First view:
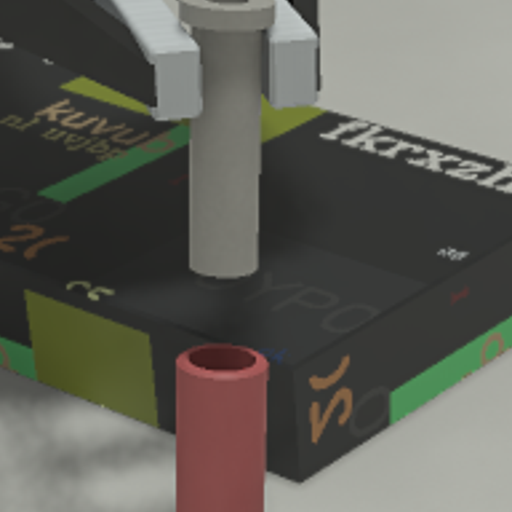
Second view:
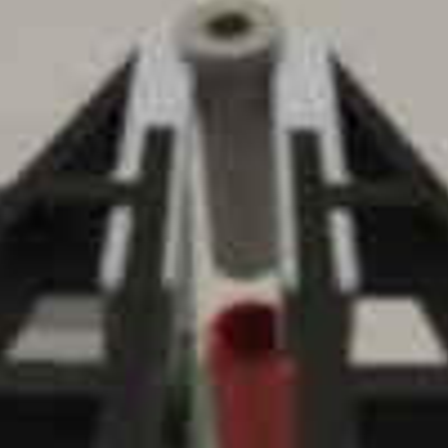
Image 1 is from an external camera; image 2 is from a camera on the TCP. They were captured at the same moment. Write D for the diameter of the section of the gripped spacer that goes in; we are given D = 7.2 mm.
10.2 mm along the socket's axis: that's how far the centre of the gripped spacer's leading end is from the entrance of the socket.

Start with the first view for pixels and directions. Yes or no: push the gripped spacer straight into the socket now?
Yes. It's lined up and straight, so push it straight in.
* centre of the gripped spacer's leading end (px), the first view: [223, 266]
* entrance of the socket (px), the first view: [222, 359]
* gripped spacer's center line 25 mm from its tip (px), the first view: [226, 23]
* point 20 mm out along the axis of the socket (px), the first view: [225, 174]
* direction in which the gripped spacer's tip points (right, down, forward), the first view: [-0.07, 0.87, 0.50]
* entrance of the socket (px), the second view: [250, 328]
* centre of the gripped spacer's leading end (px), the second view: [245, 255]
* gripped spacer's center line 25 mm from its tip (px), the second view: [230, 47]
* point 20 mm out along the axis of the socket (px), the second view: [239, 179]
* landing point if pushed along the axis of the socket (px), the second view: [251, 329]
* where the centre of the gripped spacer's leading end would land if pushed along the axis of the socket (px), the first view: [221, 358]

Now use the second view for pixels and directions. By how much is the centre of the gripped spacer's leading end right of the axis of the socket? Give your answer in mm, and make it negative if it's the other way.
0.0
